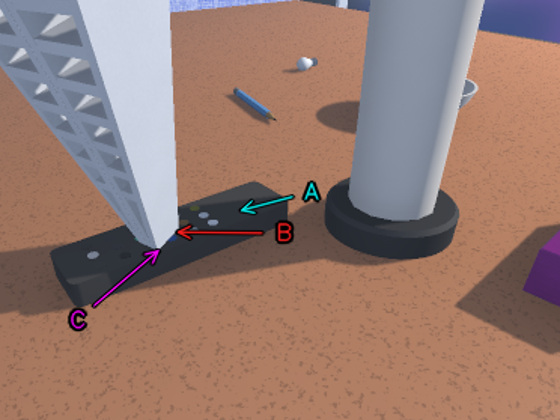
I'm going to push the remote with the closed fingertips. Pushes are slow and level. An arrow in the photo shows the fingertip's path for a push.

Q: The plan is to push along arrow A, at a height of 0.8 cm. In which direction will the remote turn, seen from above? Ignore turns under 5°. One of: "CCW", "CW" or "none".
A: none
